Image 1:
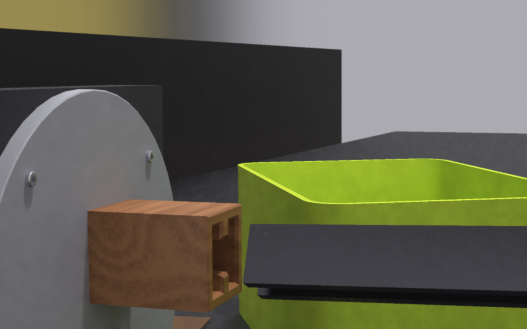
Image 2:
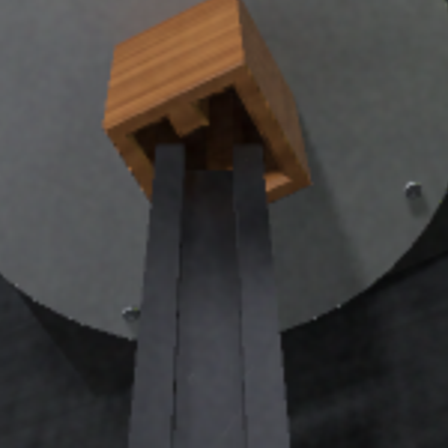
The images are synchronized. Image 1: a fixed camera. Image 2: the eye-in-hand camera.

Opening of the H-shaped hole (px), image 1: (226, 256)
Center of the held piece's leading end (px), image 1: (256, 262)
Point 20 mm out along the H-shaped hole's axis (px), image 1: (294, 260)
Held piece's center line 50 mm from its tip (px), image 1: (437, 265)
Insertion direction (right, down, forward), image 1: [-0.95, -0.02, 0.32]
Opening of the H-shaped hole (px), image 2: (209, 157)
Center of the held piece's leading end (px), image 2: (209, 191)
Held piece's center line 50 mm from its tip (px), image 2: (209, 387)
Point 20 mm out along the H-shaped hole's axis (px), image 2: (211, 220)
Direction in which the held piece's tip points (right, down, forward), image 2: [0.00, -0.49, 0.87]
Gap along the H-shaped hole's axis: 9.2 mm
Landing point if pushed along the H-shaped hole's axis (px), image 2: (208, 164)
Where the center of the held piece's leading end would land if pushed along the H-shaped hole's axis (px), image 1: (225, 260)

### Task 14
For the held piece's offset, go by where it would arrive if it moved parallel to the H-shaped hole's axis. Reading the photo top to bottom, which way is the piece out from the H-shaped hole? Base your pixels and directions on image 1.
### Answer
Toward the bottom

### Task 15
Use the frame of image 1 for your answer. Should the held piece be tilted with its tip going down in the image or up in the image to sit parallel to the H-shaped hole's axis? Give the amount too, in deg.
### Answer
Up, 2°

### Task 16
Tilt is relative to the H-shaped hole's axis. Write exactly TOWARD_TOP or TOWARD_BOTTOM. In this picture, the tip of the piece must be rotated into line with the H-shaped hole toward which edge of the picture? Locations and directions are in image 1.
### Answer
TOWARD_TOP

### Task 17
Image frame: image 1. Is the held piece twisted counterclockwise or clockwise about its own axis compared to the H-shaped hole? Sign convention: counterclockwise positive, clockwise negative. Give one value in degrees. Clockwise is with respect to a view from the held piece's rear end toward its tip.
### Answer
-27

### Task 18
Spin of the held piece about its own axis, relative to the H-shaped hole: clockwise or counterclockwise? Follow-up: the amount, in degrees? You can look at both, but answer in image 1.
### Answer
Clockwise, 27°

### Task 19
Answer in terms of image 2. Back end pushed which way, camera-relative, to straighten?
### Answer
Away from the camera.
